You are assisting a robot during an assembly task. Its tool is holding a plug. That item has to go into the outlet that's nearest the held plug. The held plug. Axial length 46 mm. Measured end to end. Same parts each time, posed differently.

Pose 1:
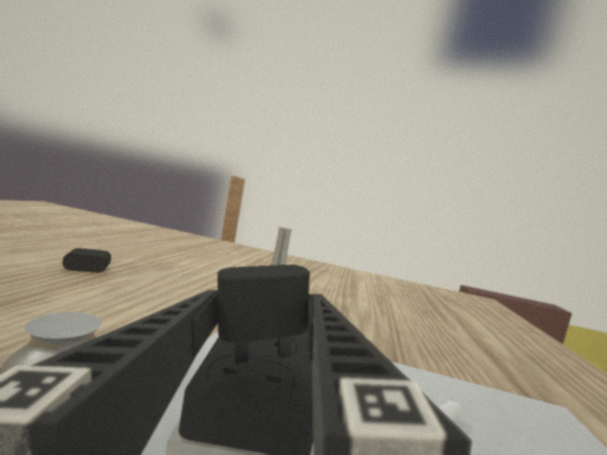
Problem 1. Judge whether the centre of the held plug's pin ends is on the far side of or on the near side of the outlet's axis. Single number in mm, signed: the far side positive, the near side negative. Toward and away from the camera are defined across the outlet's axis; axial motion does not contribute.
+3.7
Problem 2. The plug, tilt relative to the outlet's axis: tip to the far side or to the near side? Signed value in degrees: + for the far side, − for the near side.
+2
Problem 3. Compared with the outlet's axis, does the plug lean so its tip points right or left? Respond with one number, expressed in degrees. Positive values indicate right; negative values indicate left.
+9
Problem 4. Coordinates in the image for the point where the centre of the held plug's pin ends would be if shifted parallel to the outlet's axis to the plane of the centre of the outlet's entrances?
(260, 372)

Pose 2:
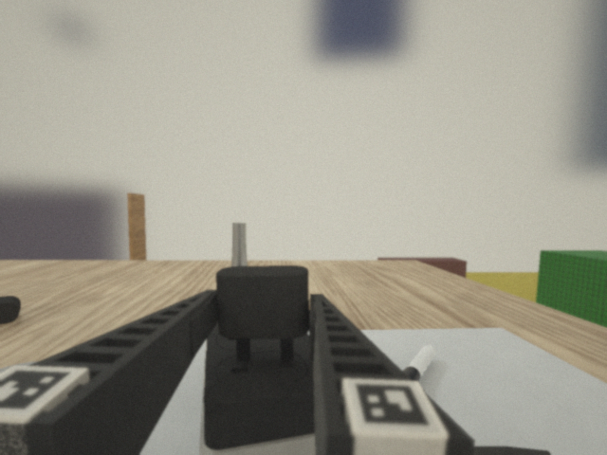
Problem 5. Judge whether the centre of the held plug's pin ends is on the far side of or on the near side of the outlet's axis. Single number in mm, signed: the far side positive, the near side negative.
+7.5
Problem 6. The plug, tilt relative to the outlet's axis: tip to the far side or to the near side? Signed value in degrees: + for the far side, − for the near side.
+2
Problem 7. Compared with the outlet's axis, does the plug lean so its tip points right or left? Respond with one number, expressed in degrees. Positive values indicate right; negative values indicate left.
+2
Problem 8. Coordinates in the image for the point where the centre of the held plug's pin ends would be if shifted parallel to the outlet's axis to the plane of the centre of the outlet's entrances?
(265, 360)

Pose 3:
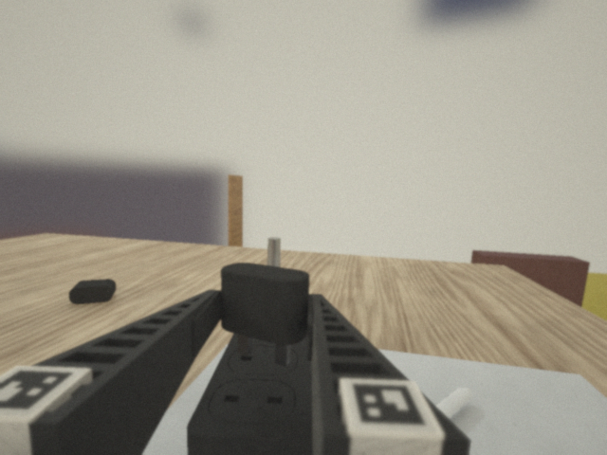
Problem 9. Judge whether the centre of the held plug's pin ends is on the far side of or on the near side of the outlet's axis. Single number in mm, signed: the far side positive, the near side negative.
+2.9
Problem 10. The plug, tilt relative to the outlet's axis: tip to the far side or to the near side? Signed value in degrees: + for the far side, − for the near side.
0
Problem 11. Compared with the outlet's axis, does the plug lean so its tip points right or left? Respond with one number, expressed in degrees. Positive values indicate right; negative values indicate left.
0
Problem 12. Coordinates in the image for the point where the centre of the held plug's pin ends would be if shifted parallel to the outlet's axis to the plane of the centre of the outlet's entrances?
(262, 395)
